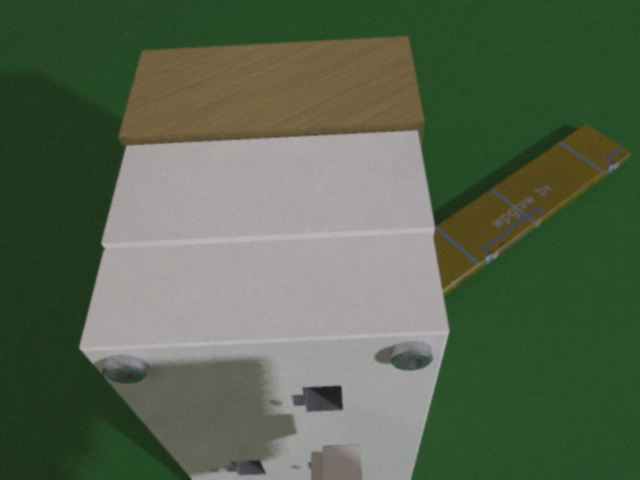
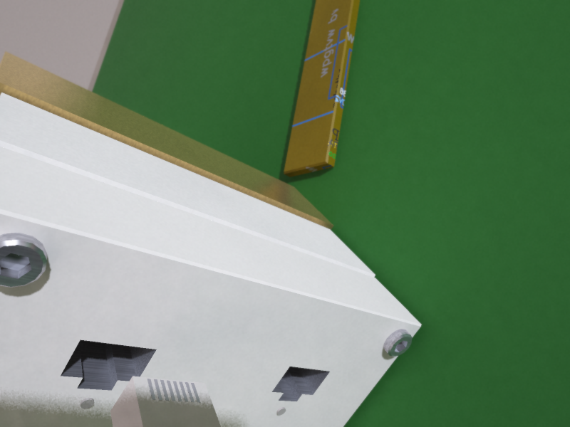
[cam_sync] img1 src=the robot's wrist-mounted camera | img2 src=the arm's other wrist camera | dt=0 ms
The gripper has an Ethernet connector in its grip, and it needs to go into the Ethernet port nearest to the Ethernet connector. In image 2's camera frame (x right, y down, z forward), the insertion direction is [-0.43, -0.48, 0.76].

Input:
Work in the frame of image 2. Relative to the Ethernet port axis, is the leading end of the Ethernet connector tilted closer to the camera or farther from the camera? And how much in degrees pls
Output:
Closer, 1 deg
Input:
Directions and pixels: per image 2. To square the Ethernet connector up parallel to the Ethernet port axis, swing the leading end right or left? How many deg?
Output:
0 deg
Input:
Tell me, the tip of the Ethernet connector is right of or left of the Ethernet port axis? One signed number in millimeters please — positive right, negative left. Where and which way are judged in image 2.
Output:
5.6
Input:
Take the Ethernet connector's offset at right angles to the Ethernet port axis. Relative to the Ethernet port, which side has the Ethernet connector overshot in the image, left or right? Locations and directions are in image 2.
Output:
Right
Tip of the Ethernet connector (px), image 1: (341, 454)
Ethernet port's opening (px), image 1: (323, 399)
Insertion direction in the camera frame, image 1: [-0.03, -0.80, 0.60]
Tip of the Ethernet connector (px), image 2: (159, 394)
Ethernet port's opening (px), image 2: (110, 362)
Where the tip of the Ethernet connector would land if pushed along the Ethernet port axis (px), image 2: (148, 351)
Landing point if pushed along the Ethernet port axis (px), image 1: (339, 408)
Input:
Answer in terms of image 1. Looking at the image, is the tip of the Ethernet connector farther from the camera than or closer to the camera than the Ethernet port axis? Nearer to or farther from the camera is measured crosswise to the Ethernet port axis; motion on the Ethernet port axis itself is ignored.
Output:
Farther
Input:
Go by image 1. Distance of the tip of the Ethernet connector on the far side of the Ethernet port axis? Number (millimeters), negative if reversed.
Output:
4.8
